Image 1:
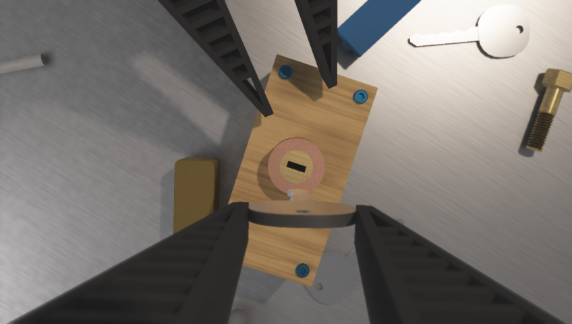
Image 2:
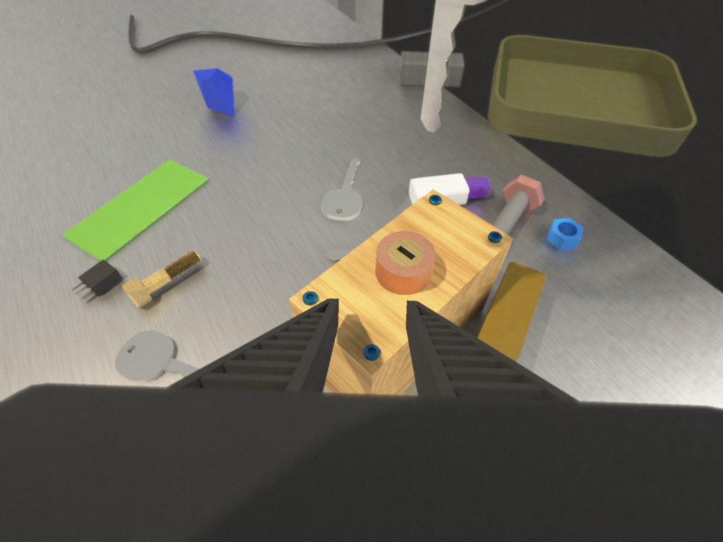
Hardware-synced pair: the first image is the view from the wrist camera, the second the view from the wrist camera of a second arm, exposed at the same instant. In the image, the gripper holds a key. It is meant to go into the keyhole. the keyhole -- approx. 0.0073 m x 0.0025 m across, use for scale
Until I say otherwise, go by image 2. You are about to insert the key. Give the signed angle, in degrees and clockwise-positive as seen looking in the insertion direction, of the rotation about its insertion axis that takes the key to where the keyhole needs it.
+16.9°
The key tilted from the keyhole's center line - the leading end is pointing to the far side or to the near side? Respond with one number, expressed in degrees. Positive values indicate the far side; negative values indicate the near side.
0.0
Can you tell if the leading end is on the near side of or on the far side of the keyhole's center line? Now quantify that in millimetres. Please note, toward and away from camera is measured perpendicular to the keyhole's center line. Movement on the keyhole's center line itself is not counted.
Far side, 3.7 mm
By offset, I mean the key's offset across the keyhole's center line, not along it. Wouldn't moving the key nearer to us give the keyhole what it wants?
Yes
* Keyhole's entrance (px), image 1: [296, 166]
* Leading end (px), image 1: [296, 191]
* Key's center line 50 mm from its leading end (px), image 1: [302, 216]
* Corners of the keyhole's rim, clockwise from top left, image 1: [288, 160], [306, 166], [304, 172], [286, 166]
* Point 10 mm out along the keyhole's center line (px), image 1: [297, 168]
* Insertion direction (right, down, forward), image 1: [-0.01, -0.06, 1.00]
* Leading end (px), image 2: [431, 129]
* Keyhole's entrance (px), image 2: [406, 252]
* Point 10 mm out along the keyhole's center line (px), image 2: [408, 234]
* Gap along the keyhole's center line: 49.2 mm
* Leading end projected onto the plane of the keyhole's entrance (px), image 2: [413, 246]
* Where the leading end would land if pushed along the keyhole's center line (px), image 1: [293, 177]
